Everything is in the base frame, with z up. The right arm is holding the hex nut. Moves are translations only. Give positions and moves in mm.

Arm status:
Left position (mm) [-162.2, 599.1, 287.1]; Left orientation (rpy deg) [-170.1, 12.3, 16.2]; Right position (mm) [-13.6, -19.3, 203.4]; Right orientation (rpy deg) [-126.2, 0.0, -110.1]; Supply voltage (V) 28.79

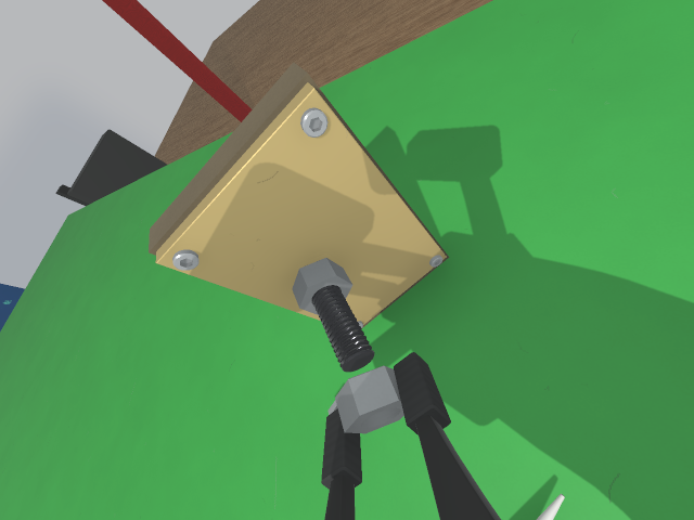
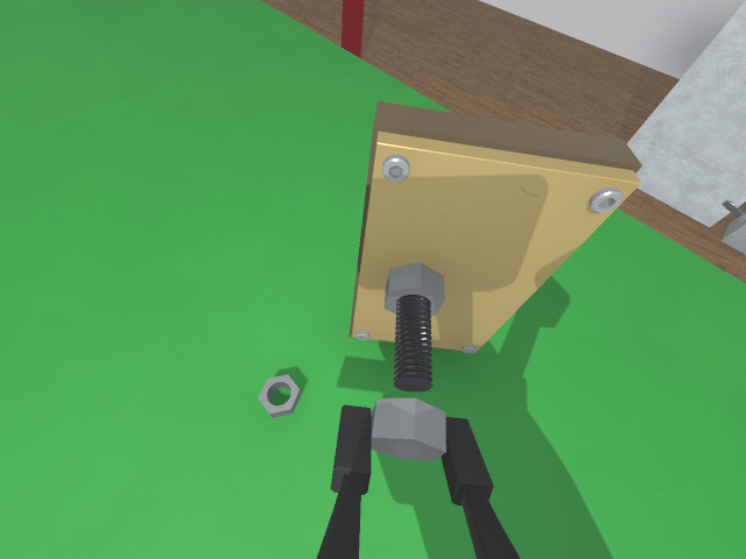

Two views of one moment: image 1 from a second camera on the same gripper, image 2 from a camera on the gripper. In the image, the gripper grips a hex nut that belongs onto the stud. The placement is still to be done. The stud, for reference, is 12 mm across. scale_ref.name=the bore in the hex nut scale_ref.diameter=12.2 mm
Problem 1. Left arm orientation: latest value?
[-170.1, 12.3, 16.2]
